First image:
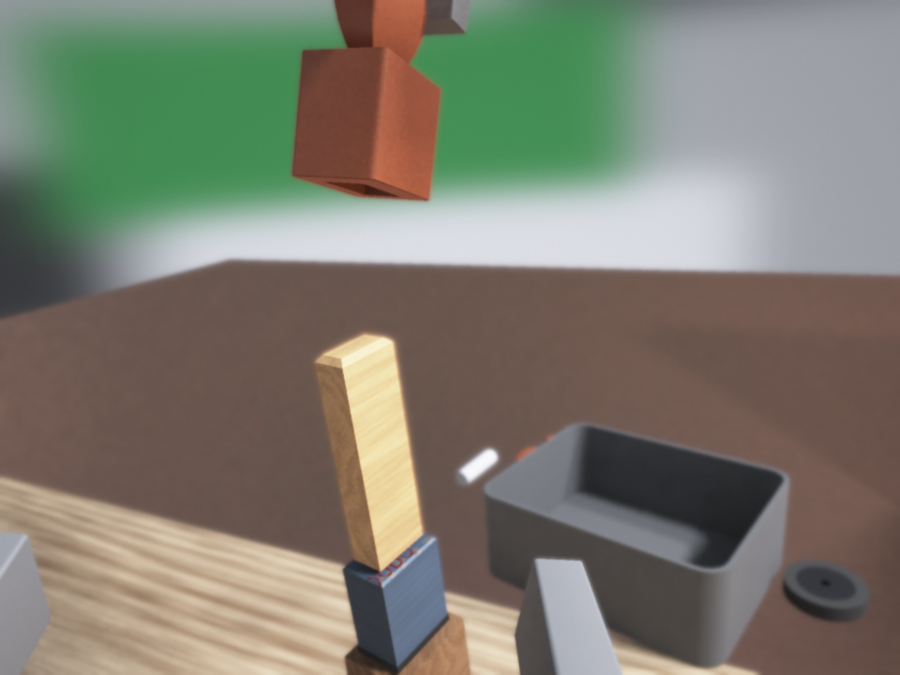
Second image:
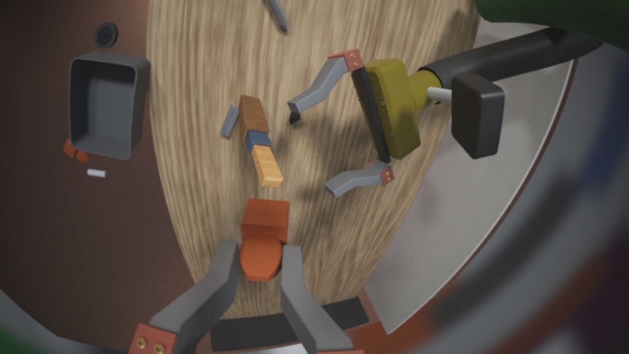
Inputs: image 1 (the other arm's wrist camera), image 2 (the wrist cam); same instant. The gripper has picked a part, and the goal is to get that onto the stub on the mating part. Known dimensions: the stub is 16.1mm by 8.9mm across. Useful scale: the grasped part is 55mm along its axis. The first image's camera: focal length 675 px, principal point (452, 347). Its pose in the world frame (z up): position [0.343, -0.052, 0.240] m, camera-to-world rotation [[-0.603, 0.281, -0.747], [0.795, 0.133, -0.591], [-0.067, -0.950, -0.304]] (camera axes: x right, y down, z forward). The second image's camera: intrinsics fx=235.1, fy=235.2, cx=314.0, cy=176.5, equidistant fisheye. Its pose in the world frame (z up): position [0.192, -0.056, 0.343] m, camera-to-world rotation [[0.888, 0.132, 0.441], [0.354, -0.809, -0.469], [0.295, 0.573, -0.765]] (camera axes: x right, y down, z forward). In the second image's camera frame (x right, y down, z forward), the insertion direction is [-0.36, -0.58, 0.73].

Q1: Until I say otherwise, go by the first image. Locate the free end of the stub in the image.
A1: (353, 345)

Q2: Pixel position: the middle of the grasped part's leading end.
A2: (364, 189)

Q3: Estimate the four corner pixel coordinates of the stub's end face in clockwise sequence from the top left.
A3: (322, 354), (364, 334), (383, 337), (341, 358)

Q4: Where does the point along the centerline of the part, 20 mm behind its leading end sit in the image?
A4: (373, 95)

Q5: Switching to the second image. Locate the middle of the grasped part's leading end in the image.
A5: (268, 211)

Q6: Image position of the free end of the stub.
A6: (272, 183)

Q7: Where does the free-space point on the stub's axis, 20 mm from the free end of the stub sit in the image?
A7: (279, 200)

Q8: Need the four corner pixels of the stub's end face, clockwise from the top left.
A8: (265, 179), (281, 181), (279, 187), (264, 185)

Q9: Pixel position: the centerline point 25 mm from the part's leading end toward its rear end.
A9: (264, 237)

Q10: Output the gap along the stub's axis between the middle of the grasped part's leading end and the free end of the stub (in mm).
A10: 32.3

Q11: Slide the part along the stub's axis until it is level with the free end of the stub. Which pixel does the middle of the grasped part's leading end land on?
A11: (259, 182)

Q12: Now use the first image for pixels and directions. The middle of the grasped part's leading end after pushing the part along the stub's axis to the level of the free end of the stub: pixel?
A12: (386, 329)

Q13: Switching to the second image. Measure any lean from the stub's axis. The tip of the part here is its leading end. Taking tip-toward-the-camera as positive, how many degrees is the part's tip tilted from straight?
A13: -11 degrees

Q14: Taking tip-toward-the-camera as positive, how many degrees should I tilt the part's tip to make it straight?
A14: 11 degrees

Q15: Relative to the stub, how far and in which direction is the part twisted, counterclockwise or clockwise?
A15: It's twisted 14° counterclockwise.

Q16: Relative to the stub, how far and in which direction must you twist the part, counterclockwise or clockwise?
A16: Twist it 14° clockwise.

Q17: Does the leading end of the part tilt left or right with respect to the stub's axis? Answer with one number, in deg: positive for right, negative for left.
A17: 17

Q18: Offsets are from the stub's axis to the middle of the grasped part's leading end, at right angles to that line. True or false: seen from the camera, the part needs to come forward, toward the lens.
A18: False

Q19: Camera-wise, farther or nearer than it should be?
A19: Nearer

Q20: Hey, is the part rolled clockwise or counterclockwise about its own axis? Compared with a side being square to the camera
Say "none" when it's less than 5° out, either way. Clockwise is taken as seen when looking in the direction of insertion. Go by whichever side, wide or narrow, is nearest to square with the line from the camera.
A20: counterclockwise
